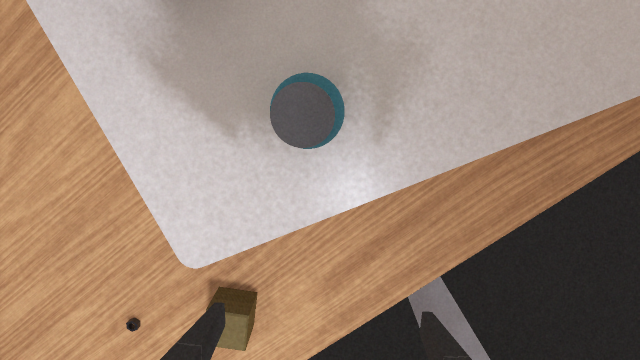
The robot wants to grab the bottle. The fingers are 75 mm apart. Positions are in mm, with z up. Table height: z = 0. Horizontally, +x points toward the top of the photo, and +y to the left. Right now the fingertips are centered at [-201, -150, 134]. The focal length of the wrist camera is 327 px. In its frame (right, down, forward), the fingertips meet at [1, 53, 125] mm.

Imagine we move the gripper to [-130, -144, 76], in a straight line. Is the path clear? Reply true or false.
true
